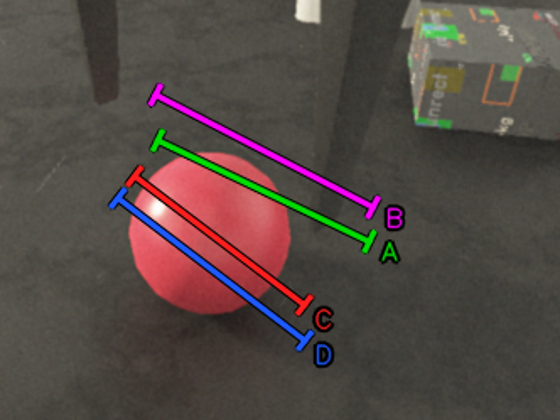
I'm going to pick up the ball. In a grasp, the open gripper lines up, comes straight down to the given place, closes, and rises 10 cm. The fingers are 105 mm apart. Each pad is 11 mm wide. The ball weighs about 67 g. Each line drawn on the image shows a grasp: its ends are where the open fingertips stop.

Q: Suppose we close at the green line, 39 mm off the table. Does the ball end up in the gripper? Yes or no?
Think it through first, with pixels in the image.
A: Open fingertips: [157, 140] and [369, 241]
Way in: clear.
The fingers overlap it by 14 mm from their tips.
They meet a corner or a slope.
That's too steep for friction to hold.
Answer: No
